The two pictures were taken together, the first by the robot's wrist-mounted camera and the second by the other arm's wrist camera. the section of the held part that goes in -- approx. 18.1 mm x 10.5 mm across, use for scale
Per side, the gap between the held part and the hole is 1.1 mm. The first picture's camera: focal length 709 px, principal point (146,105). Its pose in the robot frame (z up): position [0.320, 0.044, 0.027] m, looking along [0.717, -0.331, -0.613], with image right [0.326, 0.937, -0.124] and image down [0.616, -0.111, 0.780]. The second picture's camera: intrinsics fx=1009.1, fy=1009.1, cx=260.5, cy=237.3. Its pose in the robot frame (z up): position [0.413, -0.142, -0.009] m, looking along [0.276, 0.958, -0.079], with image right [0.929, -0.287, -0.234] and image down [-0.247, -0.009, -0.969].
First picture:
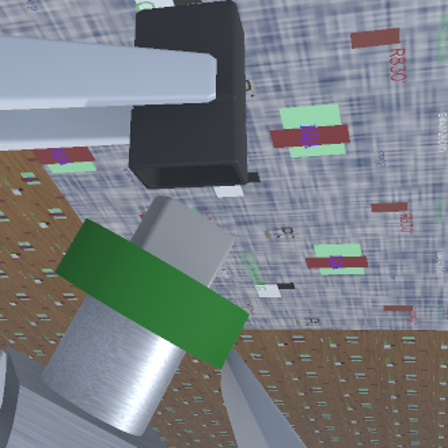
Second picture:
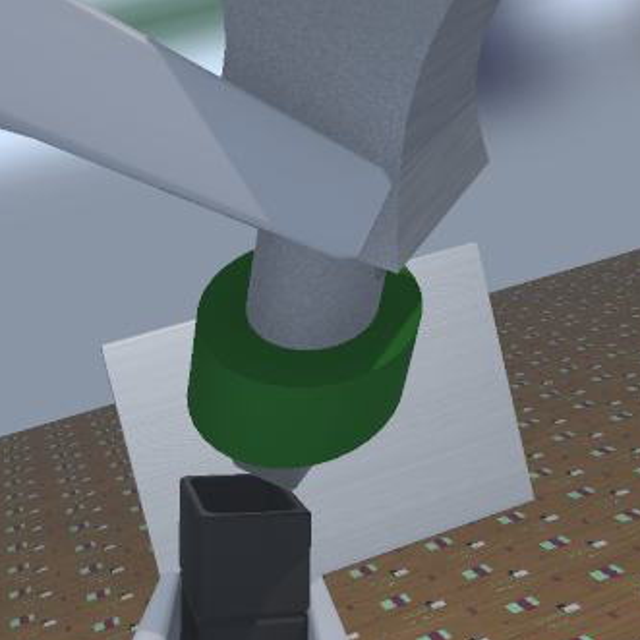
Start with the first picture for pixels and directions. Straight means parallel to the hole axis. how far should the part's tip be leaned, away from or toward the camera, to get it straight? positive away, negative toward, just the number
+8°
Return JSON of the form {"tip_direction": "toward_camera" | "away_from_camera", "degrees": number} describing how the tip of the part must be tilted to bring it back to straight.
{"tip_direction": "away_from_camera", "degrees": 8}
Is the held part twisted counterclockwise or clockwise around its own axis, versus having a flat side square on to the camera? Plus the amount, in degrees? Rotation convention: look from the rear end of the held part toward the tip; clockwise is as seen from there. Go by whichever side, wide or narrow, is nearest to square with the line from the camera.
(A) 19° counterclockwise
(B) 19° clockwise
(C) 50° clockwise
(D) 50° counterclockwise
B
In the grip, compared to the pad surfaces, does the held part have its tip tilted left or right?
right
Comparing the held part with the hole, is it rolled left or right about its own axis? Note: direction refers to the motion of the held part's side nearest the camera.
right
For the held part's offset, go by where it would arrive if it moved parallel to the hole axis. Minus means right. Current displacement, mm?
-1.5 mm
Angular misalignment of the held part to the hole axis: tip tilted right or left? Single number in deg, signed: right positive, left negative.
28
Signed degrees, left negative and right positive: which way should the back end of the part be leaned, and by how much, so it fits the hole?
+28°
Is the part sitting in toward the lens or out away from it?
out
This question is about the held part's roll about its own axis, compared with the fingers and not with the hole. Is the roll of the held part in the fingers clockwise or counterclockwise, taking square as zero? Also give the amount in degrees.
clockwise, 15°
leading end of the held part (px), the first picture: (195,216)
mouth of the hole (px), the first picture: (189,176)
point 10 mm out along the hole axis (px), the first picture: (188,222)
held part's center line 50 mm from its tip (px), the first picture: (78,429)
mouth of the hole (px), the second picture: (241,492)
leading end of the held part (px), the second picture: (287,445)
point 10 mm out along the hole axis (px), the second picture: (242,424)
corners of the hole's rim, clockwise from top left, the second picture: (189,477), (269,474), (299,509), (208,513)
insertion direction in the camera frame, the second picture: [-0.01, 1.00, 0.01]
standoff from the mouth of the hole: 6.8 mm
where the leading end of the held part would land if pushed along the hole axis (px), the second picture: (286,490)
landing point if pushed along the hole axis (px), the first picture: (196,186)
